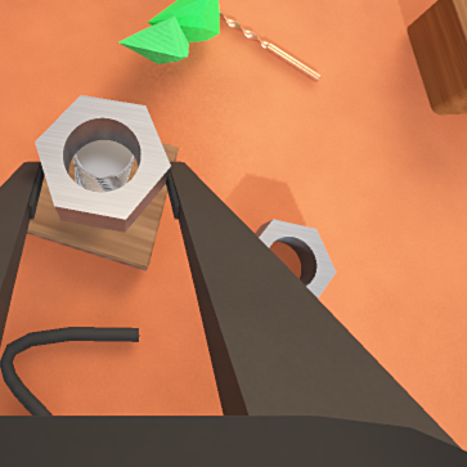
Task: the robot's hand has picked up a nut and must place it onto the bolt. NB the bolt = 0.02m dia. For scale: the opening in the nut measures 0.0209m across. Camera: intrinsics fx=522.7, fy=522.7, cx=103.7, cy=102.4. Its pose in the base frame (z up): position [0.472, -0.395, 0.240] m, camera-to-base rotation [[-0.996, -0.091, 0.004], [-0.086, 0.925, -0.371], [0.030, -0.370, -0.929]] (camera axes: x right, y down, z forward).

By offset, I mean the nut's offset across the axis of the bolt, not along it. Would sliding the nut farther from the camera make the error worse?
No
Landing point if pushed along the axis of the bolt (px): [103, 177]
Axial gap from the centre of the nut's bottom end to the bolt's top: 5.1 mm
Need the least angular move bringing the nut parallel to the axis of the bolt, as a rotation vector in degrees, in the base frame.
[-3, -4, 0]
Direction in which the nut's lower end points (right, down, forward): [0.03, 0.42, 0.91]
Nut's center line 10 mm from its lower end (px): [102, 162]
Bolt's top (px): [104, 147]
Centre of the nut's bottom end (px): [103, 173]
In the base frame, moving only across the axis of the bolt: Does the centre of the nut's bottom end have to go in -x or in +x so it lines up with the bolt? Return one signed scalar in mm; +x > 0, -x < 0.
+0.4
